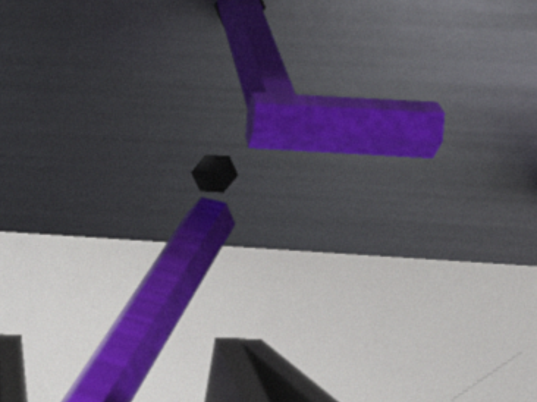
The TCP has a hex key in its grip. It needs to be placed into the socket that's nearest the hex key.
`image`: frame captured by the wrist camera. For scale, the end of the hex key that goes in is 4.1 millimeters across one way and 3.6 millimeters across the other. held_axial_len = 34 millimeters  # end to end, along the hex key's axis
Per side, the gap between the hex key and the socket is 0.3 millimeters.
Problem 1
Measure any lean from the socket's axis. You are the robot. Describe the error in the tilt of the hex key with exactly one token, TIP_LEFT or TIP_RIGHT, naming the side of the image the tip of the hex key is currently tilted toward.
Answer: TIP_RIGHT
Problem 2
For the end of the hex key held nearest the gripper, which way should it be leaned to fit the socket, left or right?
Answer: right
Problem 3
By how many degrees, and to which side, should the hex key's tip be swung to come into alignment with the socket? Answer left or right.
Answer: 21 degrees, left
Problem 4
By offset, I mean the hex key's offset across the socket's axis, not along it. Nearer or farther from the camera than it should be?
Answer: nearer
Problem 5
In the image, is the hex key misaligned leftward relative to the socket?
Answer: Yes
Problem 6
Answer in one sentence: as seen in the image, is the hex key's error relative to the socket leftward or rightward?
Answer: Its error is leftward.
